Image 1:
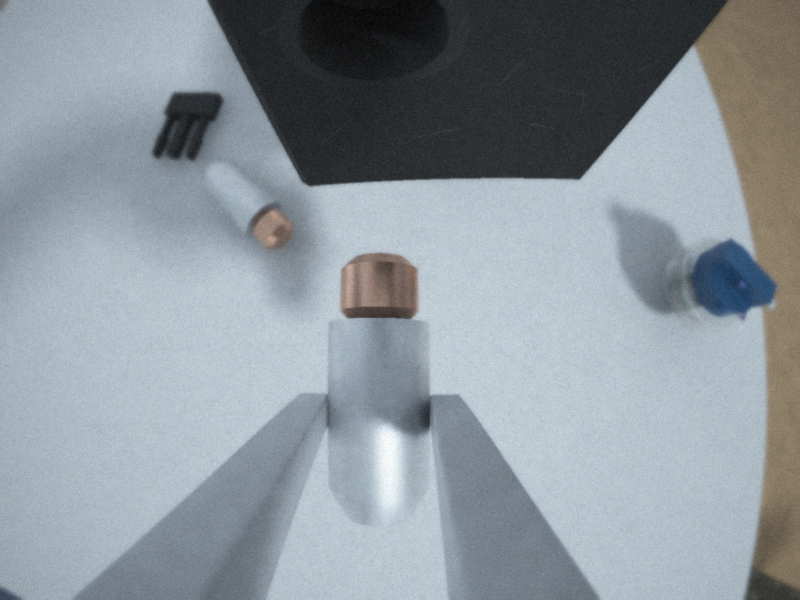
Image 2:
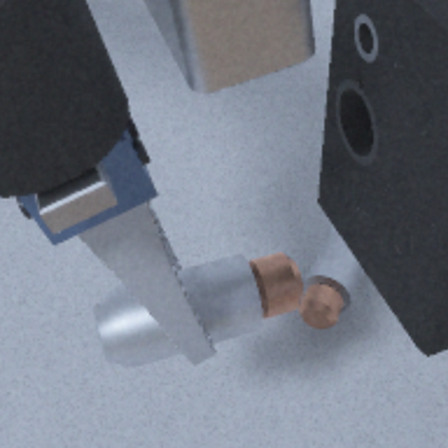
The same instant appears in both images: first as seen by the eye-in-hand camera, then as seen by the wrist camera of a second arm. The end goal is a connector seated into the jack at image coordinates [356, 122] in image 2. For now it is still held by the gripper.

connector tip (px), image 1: (379, 259)
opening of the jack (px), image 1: (373, 34)
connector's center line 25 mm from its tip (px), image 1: (378, 375)
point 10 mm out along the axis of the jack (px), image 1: (374, 103)
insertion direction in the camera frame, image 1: [-0.05, -0.99, 0.16]
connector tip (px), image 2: (295, 278)
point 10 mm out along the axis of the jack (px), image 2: (319, 132)
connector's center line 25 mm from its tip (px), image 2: (211, 302)
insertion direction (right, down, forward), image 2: [0.91, -0.24, 0.35]
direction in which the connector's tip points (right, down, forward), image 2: [0.92, -0.21, 0.32]
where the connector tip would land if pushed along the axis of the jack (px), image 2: (334, 266)
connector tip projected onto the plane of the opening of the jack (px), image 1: (378, 207)

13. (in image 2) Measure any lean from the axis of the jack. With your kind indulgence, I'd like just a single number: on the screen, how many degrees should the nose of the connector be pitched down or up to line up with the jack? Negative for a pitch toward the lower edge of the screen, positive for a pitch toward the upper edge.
+2°

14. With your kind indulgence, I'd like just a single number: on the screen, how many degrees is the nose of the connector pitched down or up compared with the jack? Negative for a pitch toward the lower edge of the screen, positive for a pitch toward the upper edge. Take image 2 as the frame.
-2°

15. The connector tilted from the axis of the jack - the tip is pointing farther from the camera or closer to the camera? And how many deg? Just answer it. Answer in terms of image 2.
2° closer

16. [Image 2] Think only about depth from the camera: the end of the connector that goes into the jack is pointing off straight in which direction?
Toward the camera

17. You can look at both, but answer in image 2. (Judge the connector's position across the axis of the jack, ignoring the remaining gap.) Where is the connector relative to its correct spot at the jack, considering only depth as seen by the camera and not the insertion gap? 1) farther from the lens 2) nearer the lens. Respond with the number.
1
